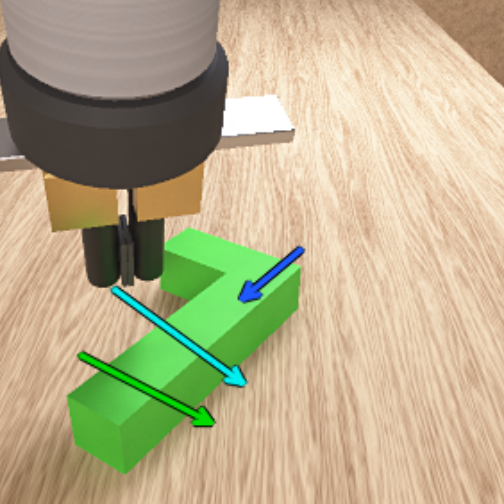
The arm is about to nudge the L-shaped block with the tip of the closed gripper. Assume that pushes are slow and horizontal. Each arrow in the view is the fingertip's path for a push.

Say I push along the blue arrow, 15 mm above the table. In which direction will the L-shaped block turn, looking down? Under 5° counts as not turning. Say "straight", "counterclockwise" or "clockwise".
straight
